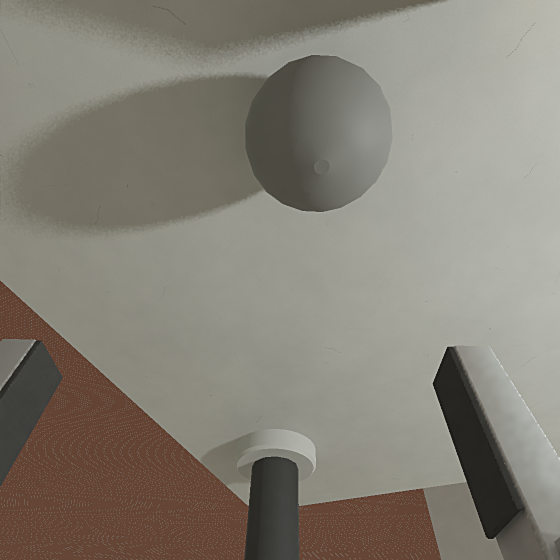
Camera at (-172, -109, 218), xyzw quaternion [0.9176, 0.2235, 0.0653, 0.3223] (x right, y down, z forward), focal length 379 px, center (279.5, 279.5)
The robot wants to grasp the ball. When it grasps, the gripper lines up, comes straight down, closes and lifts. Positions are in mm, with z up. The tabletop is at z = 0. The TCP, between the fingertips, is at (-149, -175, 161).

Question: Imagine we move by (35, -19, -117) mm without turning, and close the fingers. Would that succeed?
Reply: No

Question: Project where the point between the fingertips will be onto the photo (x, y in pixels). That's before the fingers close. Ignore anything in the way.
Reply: (312, 226)

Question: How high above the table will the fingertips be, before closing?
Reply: 44 mm

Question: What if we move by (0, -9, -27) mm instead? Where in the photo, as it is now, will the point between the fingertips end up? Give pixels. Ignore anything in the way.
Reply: (241, 306)

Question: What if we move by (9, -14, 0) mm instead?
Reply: (256, 403)
